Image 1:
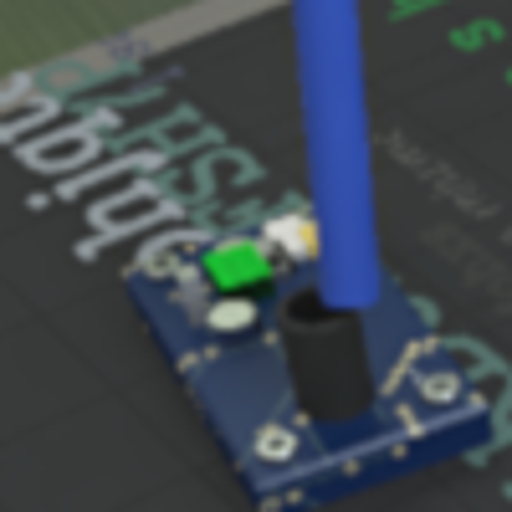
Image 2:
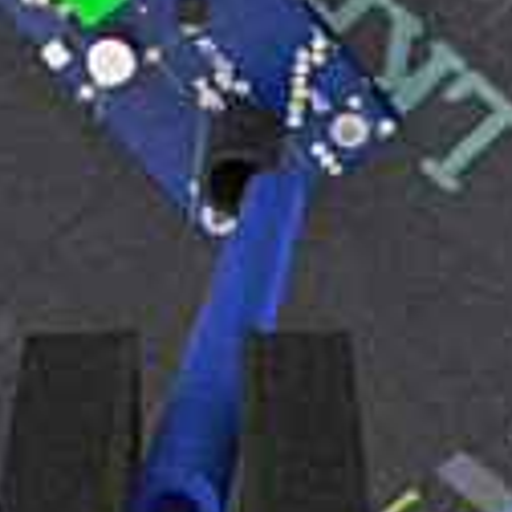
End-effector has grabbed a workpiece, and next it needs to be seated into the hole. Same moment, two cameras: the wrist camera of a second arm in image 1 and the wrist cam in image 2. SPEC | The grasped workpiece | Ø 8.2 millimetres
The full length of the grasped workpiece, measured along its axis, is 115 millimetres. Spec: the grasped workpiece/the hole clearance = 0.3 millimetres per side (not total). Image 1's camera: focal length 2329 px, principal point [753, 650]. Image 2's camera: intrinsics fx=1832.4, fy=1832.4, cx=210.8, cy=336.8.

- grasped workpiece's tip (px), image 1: [350, 297]
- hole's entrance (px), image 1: [316, 305]
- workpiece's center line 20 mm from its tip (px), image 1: [338, 162]
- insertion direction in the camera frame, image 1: [0.05, 0.71, 0.70]
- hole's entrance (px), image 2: [236, 185]
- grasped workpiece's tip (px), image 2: [274, 195]
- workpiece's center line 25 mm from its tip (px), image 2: [260, 240]
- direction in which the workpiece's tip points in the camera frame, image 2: [0.11, -0.31, 0.94]
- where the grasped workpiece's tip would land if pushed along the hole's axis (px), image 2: [275, 188]
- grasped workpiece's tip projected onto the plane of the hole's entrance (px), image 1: [353, 310]
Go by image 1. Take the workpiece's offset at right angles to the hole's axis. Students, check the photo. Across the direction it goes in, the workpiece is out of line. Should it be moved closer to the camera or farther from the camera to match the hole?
Farther
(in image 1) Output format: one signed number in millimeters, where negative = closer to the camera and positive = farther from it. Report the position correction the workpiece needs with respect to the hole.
3
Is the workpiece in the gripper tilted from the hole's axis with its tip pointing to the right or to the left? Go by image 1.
left
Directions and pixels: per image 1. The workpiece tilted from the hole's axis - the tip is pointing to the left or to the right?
left
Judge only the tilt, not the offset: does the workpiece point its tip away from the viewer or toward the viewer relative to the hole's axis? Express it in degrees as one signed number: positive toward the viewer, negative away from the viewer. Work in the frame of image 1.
12
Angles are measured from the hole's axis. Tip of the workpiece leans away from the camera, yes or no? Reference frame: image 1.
No
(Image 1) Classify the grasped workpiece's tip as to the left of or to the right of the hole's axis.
right
